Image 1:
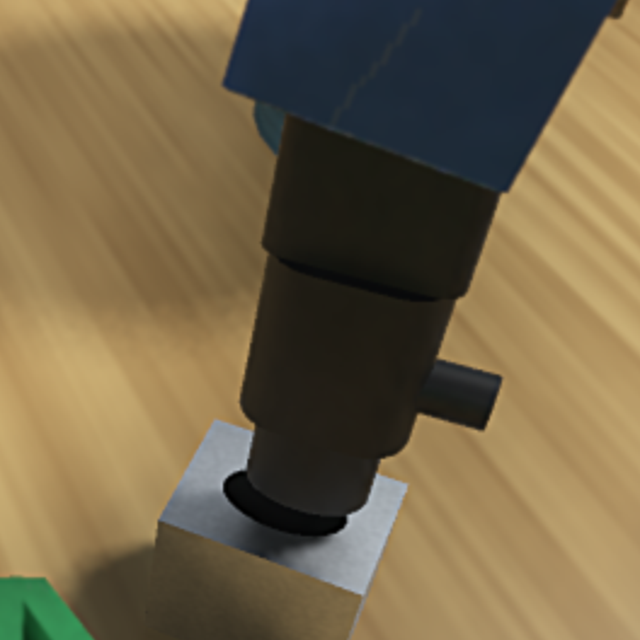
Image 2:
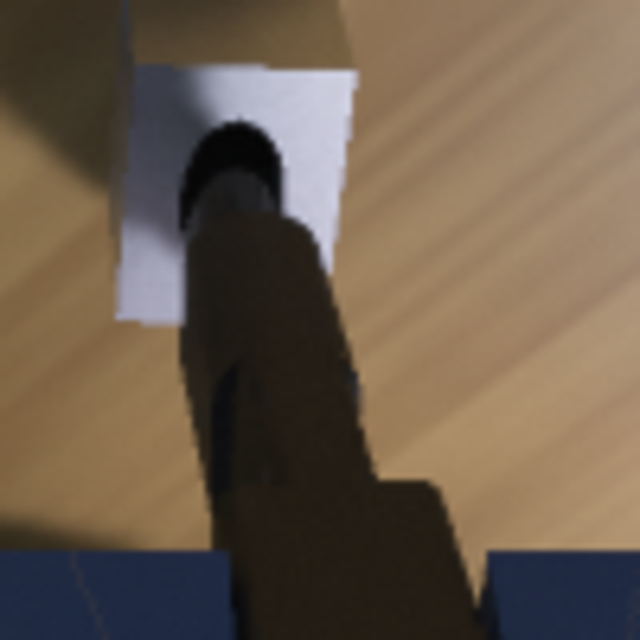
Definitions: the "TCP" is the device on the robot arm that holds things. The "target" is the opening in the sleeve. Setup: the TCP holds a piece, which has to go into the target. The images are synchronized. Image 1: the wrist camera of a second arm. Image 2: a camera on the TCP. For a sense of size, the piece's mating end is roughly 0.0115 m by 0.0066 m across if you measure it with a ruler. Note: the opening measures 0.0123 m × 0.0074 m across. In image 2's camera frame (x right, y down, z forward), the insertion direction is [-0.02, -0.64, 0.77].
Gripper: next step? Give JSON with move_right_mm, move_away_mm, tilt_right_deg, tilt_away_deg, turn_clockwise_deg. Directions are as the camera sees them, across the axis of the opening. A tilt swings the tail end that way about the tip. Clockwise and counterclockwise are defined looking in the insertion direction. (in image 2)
{"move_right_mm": 0.4, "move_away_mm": -1.5, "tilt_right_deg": -3, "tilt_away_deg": 0, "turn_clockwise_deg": 3}
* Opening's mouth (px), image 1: (284, 501)
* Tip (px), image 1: (305, 487)
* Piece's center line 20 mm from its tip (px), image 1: (350, 316)
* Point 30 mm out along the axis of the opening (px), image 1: (348, 247)
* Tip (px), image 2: (231, 240)
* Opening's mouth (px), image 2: (232, 200)
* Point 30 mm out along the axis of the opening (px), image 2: (267, 442)
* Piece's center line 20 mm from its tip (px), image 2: (270, 397)
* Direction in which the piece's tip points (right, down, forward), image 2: [-0.07, -0.63, 0.77]
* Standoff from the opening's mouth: 3 mm
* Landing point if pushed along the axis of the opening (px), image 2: (228, 219)
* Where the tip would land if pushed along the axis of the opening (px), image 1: (299, 507)
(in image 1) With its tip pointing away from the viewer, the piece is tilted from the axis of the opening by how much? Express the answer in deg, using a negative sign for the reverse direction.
-3.0
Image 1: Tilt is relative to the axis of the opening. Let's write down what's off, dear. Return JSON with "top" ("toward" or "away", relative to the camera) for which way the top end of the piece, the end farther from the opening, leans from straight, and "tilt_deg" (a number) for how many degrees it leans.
{"top": "away", "tilt_deg": 3.0}
